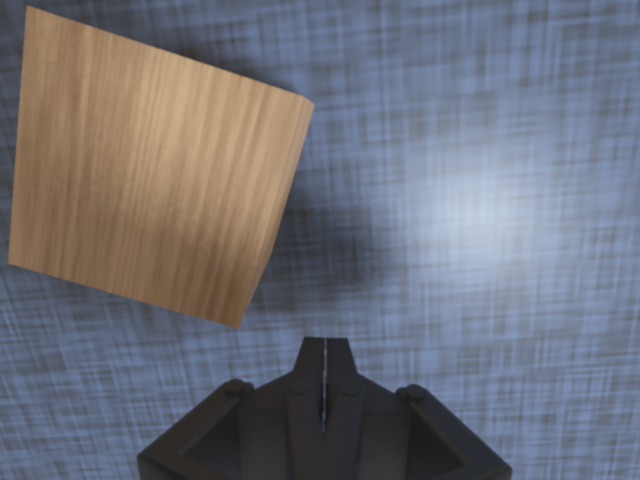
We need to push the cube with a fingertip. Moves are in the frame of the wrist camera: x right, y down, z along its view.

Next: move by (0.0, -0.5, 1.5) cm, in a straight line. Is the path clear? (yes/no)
yes

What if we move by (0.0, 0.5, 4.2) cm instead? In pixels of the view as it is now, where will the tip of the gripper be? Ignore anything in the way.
(323, 349)
